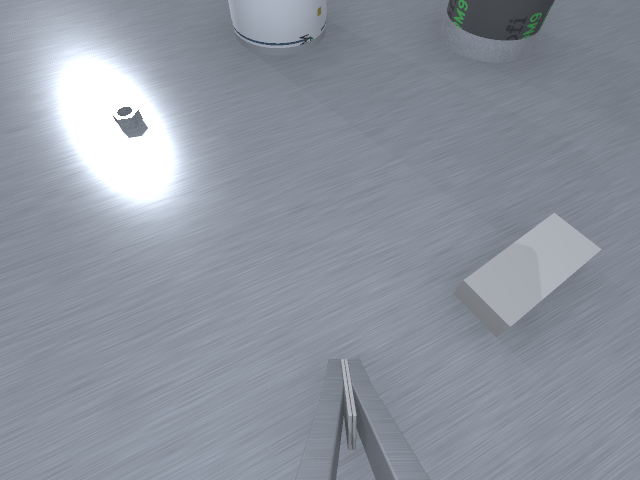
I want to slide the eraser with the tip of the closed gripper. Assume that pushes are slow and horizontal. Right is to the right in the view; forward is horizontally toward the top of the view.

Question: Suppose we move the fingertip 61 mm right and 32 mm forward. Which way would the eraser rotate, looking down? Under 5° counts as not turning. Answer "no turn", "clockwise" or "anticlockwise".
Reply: no turn
